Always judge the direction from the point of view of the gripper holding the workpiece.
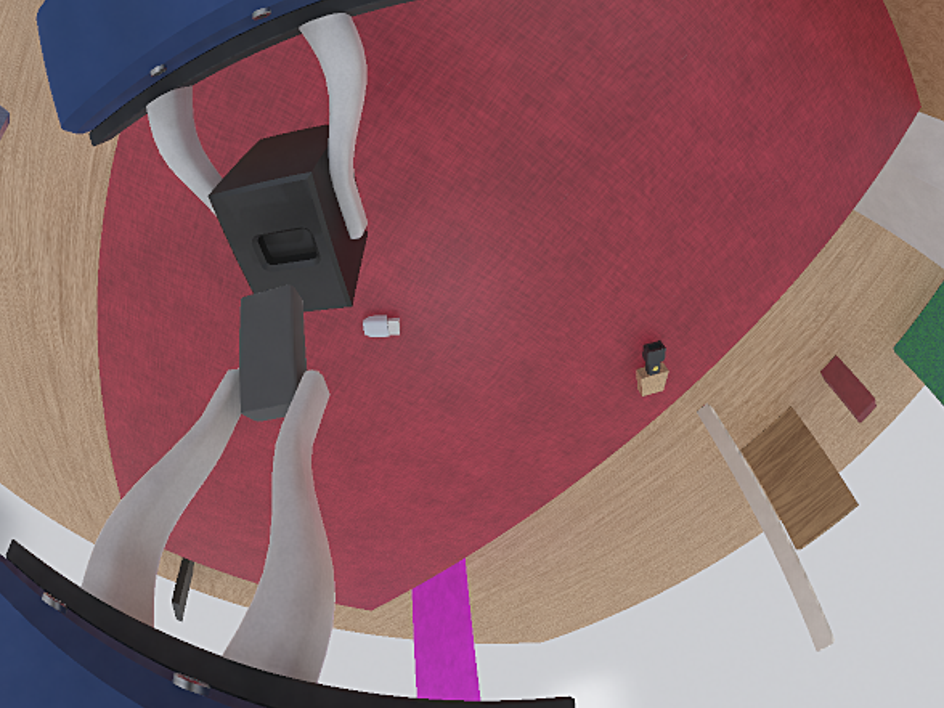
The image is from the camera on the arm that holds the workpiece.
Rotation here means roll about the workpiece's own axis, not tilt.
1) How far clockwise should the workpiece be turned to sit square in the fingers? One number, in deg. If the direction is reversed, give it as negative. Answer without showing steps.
-4
